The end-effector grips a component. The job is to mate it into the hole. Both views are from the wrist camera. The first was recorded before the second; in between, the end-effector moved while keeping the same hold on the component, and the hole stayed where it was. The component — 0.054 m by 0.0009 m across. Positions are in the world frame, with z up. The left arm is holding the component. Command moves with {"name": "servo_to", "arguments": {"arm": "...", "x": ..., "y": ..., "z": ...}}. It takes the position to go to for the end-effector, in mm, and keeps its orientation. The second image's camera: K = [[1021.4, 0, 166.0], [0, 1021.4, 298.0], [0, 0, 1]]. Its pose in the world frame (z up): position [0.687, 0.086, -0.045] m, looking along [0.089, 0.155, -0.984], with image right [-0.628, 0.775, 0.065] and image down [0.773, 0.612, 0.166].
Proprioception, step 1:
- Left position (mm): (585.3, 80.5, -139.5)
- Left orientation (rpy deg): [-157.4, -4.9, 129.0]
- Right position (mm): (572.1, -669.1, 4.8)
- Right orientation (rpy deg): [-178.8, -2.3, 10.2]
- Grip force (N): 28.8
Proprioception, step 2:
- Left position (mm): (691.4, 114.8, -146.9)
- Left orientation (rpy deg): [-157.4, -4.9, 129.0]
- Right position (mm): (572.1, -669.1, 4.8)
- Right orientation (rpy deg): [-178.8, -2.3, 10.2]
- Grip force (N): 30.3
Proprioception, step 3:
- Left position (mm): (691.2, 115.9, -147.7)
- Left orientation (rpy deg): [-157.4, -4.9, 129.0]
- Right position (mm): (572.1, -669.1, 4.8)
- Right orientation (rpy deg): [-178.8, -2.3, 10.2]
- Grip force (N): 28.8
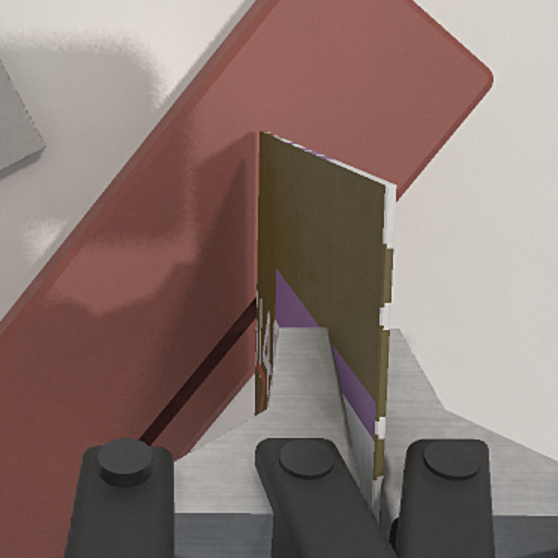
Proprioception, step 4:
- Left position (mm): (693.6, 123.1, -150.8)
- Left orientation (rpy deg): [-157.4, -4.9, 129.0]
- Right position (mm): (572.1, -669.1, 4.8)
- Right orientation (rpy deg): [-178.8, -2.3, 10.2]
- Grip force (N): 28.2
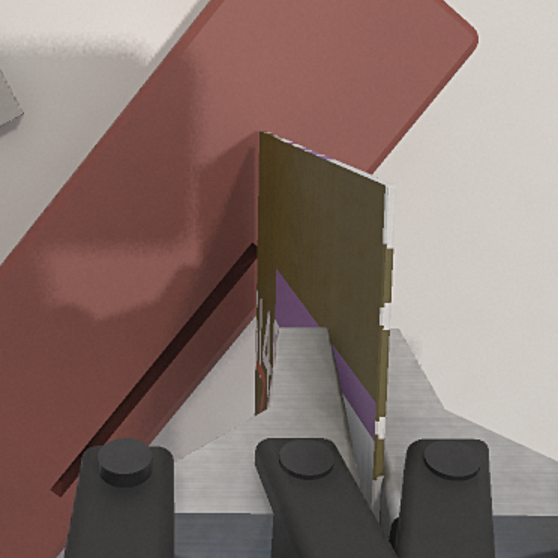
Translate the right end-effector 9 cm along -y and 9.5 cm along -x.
{"name": "servo_to", "arguments": {"arm": "right", "x": 477.1, "y": -759.1, "z": 4.8}}
